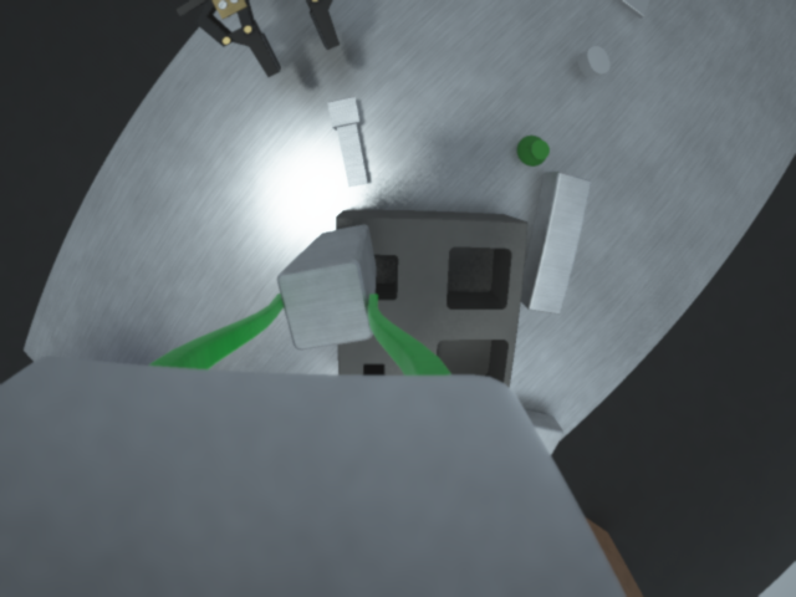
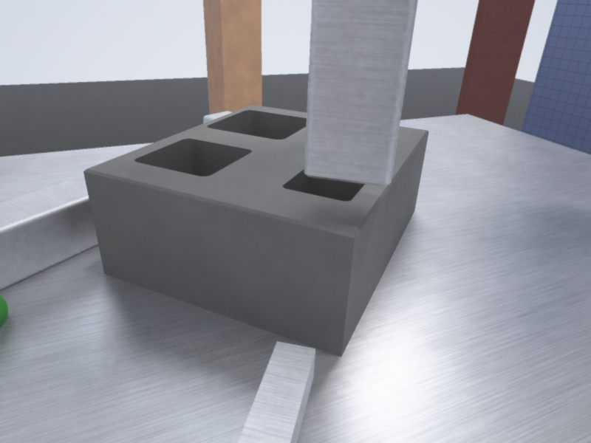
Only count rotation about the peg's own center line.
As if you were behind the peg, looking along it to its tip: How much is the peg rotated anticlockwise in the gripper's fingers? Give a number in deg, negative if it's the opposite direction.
+11
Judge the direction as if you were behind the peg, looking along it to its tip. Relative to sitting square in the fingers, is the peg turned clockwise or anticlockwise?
Anticlockwise
